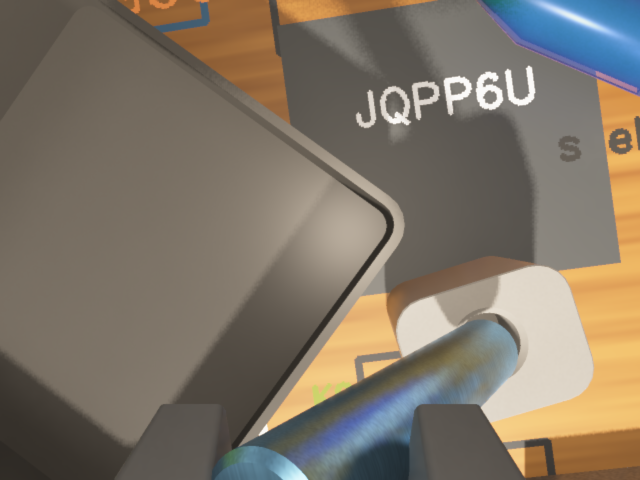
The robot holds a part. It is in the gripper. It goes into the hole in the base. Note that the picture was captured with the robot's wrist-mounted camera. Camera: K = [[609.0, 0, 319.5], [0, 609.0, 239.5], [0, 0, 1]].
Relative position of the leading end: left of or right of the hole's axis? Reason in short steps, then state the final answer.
Leading end at (484, 351), hole at (490, 345)
Gap along the axis ≈ 11.0 mm
Pushed straight in, it lands at (474, 342)
Its miss has a component of 15.2 px left
Scale that way ≈ 4.34 px/mm
Offset = 15.2 / 4.34 = 3.5 mm
Answer: Left
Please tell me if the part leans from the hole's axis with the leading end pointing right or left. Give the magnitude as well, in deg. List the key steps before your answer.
Leading end at (484, 351)
50 mm back along its center line: (396, 418)
If it were straight, that would be at (562, 425)
The difference has a component of 159.0 px left
At about 7.27 px/mm, that's 159.0 / 7.27 = 21.9 mm
Its tail end leans asin(21.9 / 50) = 26° that way, so its leading end points right
Answer: 26 degrees right
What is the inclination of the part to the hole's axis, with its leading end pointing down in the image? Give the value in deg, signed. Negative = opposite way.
-1
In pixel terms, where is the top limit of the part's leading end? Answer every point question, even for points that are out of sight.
(484, 324)
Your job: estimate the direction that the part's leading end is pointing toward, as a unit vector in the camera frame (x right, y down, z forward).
[0.49, -0.03, 0.87]
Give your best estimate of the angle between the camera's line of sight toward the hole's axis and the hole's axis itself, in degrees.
16
